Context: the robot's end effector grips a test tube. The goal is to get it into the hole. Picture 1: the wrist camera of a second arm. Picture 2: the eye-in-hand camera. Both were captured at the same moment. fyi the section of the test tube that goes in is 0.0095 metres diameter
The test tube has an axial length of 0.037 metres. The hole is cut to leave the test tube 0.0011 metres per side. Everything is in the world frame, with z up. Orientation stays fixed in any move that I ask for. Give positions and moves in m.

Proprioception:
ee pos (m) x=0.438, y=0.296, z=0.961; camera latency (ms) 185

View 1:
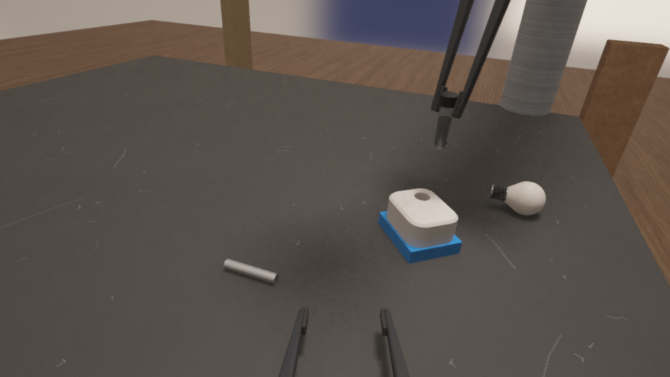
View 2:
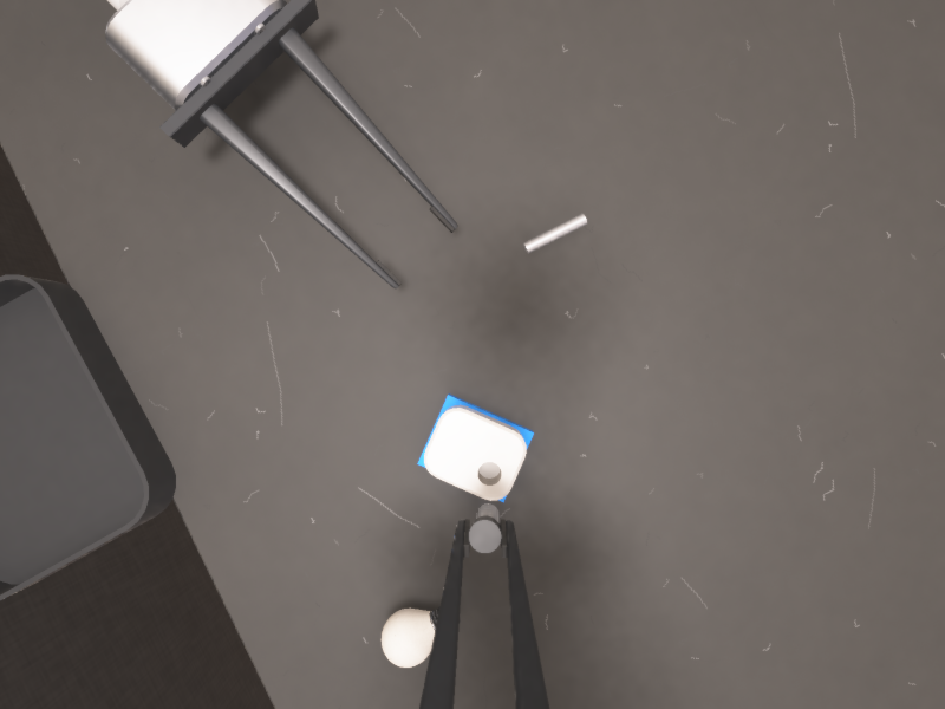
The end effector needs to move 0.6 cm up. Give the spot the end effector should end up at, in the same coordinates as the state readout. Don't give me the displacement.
x=0.438, y=0.296, z=0.967
